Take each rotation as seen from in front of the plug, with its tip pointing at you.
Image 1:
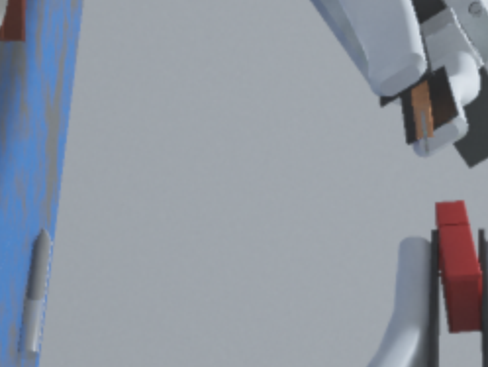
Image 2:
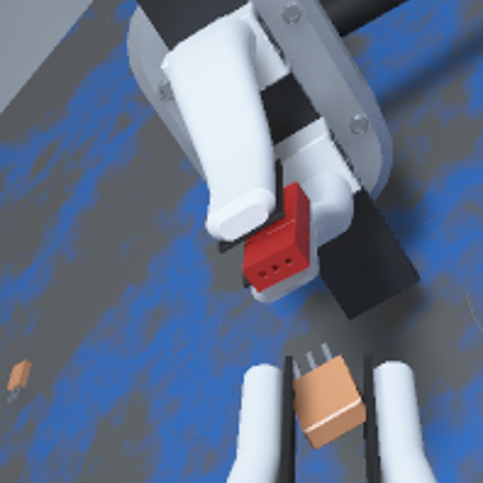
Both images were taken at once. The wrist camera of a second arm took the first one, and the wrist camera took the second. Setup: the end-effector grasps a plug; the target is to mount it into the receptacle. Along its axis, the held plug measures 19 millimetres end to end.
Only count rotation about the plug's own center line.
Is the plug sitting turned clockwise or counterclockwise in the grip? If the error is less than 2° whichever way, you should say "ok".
Clockwise
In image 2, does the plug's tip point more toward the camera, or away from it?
Away
